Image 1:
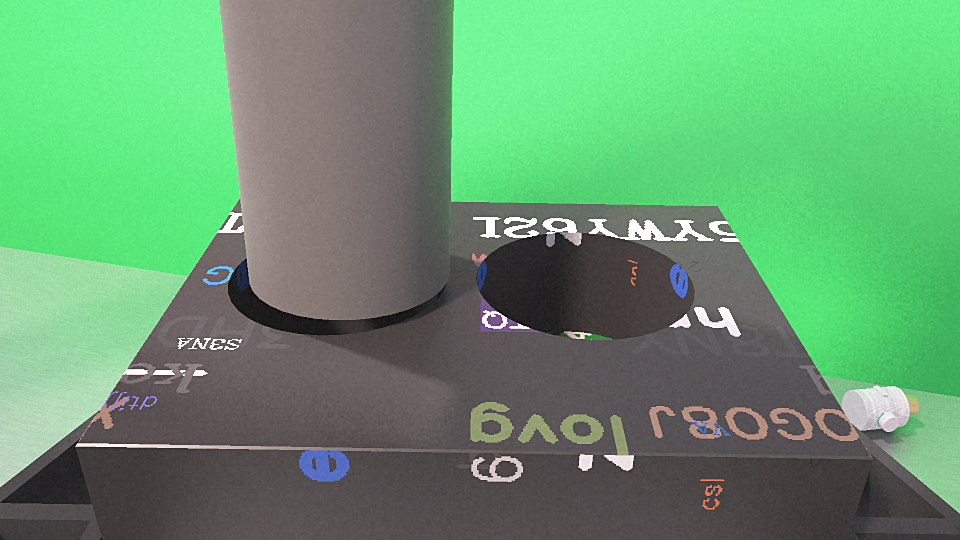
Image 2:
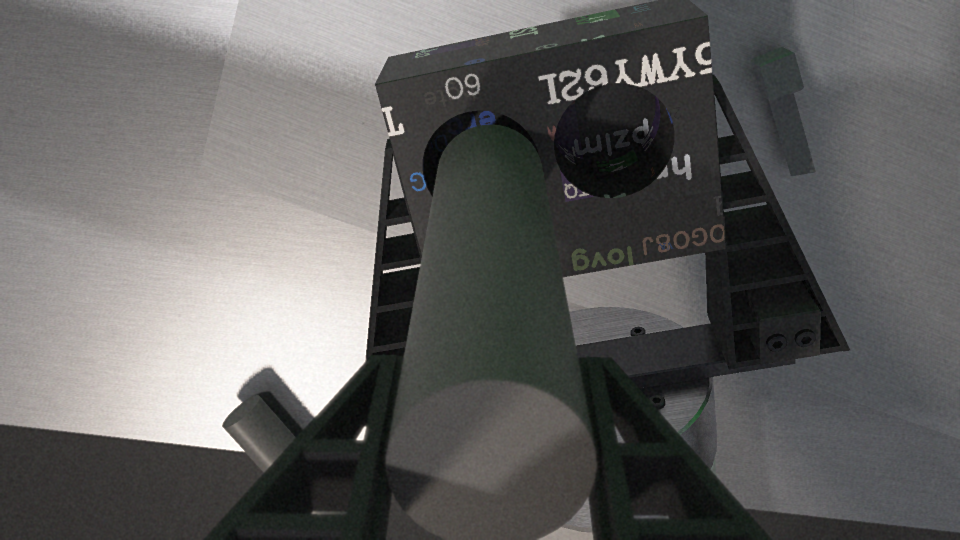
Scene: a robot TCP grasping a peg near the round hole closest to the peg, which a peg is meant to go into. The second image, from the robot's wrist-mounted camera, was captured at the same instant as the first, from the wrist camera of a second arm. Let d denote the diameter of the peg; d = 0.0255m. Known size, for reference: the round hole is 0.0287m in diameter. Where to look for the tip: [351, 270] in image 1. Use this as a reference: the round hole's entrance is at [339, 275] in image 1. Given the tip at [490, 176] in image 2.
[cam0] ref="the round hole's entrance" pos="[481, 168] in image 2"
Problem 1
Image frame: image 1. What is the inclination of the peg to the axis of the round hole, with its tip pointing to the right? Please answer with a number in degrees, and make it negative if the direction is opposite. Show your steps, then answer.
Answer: Tip at [351, 270]
30 mm back along its center line: [340, 33]
If it were straight, that would be at [334, 35]
The difference has a component of 5.7 px to the right
At about 9.02 px/mm, that's 5.7 / 9.02 = 0.6 mm
Its back end leans asin(0.6 / 30) = 1° that way, so its tip points to the left
Answer: -1

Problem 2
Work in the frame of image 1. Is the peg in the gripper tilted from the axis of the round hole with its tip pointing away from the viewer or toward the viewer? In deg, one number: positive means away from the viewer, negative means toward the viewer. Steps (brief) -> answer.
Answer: If it were straight, the peg would be seen about 61° from end-on
It's seen about 63° from end-on
Its back end leans 63 - 61 = 2° away from the viewer, so its tip points toward the viewer
Answer: -2

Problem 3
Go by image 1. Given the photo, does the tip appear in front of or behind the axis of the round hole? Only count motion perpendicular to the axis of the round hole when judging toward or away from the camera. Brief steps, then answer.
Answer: Image 1: tip at [351, 270], round hole at [339, 275]
Image 2: tip at [490, 176], round hole at [481, 168]
Let g be the gap along the axis, d the offset away from image 1's camera, and s the offset to the right in image 1
s ≈ 1.5 mm
In image 1 it looks 0.6 mm out along the axis: 0.88 g + 0.48 d = 0.6
In image 2 it looks 1.8 mm out along the axis: 0.35 g - 0.85 d - 0.39 s = 1.8
Solving: g = 1.8 mm, d = -2.1 mm
Answer: In front

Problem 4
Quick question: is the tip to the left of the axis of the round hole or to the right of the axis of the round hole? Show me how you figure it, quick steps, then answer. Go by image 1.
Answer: Tip at [351, 270], round hole at [339, 275]
Gap along the axis ≈ 1.8 mm
Pushed straight in, it lands at [351, 282]
Its miss has a component of 11.4 px to the right
Scale that way ≈ 7.71 px/mm
Offset = 11.4 / 7.71 = 1.5 mm
Answer: Right
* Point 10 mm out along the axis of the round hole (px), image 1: [334, 206]
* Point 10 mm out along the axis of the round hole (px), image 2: [480, 183]
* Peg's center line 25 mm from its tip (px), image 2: [490, 214]
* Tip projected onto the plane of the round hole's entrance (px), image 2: [490, 173]

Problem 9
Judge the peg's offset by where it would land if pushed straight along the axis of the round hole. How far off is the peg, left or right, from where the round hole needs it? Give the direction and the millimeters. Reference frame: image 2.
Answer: 2.2 mm right

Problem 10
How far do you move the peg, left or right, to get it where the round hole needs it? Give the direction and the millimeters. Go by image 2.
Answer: 2.2 mm left
